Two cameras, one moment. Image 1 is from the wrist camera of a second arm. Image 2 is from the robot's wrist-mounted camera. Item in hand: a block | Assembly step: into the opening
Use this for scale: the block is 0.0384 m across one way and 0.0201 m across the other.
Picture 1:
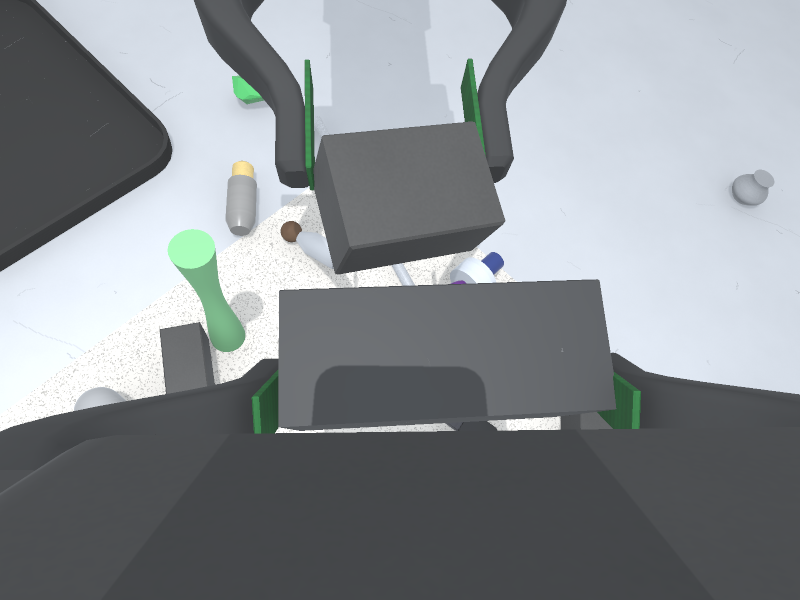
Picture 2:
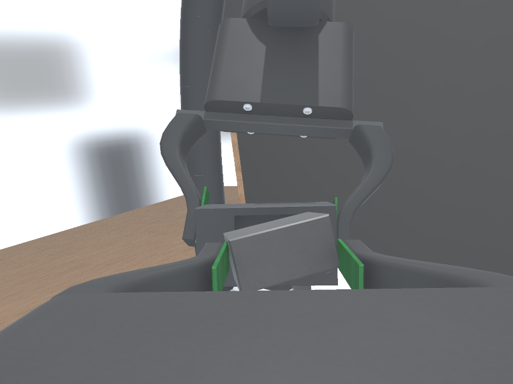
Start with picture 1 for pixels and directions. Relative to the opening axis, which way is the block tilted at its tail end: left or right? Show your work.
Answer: Leading end at [418, 250]
20 mm back along its center line: [397, 174]
If it were straight, that would be at [413, 175]
The difference has a component of 15.8 px left
At about 4.01 px/mm, that's 15.8 / 4.01 = 3.9 mm
Its tail end leans asin(3.9 / 20) = 11° that way, so its leading end points right
So: left

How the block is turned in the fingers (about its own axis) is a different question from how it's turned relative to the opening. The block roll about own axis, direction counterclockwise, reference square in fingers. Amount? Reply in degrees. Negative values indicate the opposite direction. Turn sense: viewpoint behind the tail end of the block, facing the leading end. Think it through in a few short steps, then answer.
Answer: Across its leading end, its midline runs from [344, 263] to [486, 238]
Square in the fingers, that would run from [343, 267] to [491, 233]
So it's rolled about 12° counterclockwise
So: 12

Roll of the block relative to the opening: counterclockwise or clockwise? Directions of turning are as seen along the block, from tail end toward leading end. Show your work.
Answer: Across its leading end, its midline runs from [344, 263] to [486, 238]
Matched to the opening, that would run from [343, 267] to [491, 233]
So it's rolled about 12° counterclockwise
So: counterclockwise

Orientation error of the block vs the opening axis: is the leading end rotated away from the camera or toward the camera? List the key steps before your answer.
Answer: Leading end at [418, 250]
20 mm back along its center line: [397, 174]
If it were straight, that would be at [413, 175]
The difference has a component of 2.9 px toward the camera
At about 1.89 px/mm, that's 2.9 / 1.89 = 1.5 mm
Its tail end leans asin(1.5 / 20) = 4° that way, so its leading end points away from the camera
So: away
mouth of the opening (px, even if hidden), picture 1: [407, 303]
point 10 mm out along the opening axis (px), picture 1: [404, 263]
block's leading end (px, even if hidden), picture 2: [271, 244]
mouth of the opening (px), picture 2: [278, 239]
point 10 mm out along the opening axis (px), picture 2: [279, 243]
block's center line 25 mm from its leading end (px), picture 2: [285, 252]
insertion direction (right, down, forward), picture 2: [0.04, -0.03, 1.00]
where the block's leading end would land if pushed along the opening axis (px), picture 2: [271, 239]
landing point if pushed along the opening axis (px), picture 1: [422, 303]
